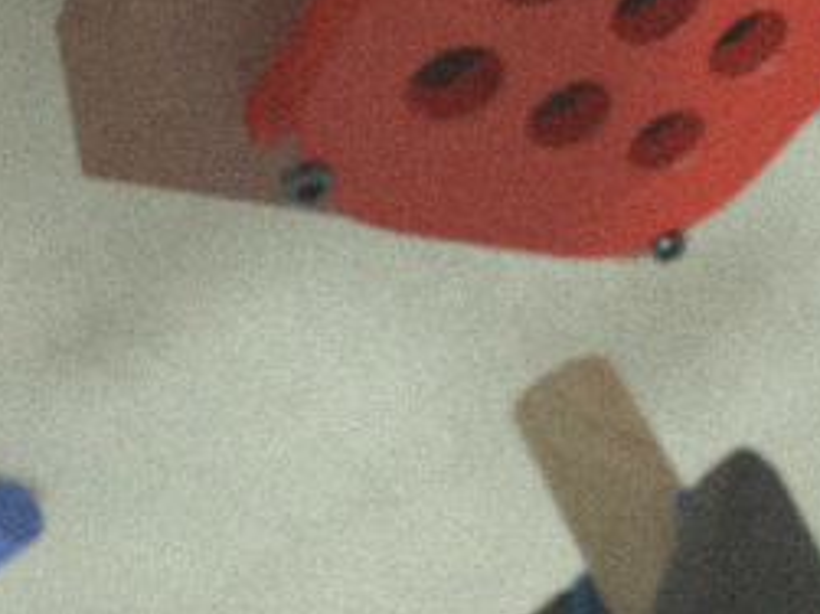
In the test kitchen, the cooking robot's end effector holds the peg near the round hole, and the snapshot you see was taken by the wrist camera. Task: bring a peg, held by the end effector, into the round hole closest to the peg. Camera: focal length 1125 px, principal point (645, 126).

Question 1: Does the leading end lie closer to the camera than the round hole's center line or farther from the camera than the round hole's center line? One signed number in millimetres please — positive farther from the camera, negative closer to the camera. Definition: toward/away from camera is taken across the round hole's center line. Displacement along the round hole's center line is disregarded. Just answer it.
0.2

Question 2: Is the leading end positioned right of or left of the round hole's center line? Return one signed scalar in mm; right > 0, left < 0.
-3.4

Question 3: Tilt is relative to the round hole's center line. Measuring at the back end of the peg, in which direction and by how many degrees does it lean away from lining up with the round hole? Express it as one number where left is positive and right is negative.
-3°
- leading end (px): (564, 393)
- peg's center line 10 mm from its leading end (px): (622, 499)
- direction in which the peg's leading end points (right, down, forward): [-0.48, -0.66, 0.57]
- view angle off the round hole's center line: 47°
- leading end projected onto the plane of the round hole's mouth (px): (428, 104)
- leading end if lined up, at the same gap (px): (602, 372)
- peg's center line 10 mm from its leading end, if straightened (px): (615, 502)
